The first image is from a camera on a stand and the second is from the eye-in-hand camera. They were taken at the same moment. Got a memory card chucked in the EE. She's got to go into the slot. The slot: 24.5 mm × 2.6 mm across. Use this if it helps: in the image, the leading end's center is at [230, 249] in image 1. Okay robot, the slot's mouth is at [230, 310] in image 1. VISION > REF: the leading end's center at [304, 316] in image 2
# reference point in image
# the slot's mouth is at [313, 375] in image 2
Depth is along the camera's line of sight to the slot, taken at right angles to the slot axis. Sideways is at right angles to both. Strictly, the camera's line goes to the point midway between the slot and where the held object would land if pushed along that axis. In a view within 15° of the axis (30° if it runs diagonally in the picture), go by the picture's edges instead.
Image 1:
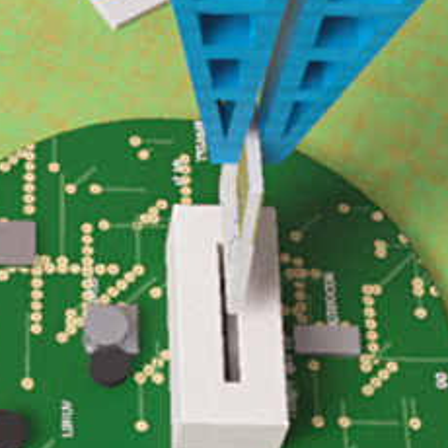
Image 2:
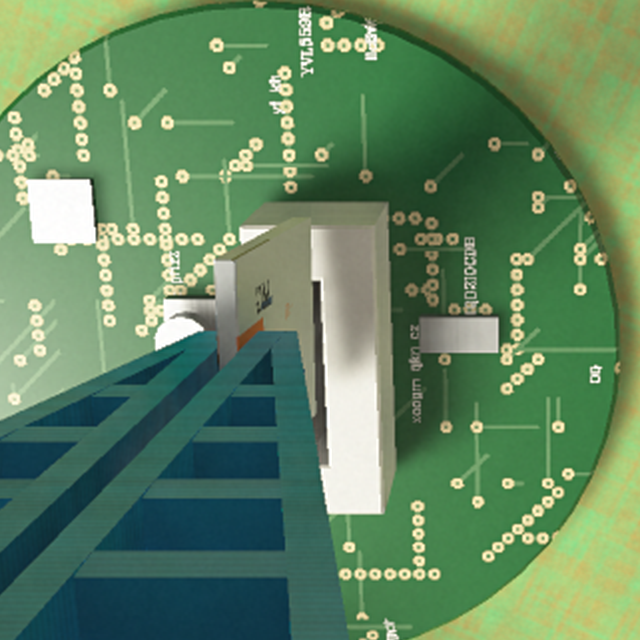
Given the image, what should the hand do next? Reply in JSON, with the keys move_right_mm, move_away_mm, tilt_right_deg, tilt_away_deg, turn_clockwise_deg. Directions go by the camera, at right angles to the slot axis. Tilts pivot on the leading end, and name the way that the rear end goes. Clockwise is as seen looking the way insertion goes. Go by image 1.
{"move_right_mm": 2.5, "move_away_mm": -8.5, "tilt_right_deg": 3, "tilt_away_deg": -5, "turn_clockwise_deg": 0}
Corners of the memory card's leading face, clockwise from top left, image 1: [219, 188], [232, 188], [241, 314], [227, 314]
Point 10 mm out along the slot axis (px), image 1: [238, 280]
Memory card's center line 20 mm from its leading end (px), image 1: [242, 173]
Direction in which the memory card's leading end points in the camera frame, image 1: [0.02, 0.54, 0.84]
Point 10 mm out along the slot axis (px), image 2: [298, 405]
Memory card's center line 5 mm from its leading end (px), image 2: [295, 325]
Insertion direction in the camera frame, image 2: [0.00, -0.24, 0.97]
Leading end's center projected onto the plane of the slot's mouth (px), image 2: [310, 307]
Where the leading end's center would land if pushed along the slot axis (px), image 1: [227, 260]
